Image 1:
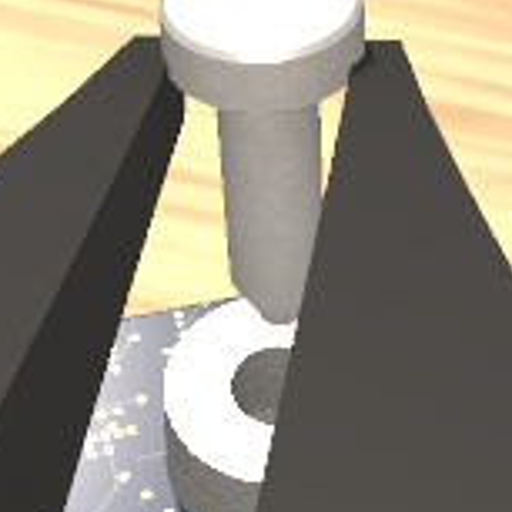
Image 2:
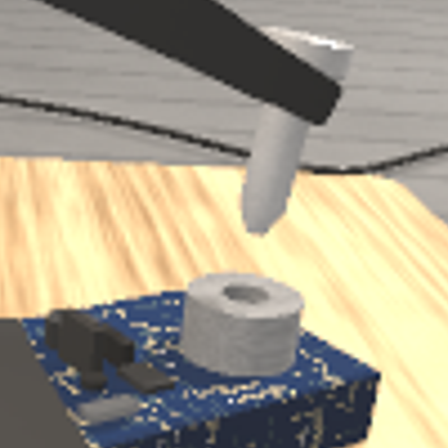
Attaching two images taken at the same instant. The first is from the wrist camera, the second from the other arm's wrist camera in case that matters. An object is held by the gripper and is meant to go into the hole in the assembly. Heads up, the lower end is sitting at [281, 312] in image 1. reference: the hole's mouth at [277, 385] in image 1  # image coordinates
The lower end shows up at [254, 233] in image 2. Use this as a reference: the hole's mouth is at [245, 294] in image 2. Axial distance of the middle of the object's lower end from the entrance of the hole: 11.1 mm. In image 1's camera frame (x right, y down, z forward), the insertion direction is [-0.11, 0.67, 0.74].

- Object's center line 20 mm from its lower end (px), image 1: [269, 131]
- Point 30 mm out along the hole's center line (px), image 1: [288, 171]
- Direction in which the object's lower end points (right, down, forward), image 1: [-0.02, 0.78, 0.62]
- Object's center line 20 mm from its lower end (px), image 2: [286, 116]
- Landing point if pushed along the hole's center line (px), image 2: [245, 293]
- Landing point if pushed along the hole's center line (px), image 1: [277, 385]
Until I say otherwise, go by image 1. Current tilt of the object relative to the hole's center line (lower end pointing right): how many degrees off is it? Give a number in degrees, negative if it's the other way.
+5
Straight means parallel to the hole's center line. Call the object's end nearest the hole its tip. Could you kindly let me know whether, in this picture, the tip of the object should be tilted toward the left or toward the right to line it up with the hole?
The tip should be tilted toward the left.
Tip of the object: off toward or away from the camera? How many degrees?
Toward, 10°
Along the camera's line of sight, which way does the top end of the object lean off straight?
Away from the camera
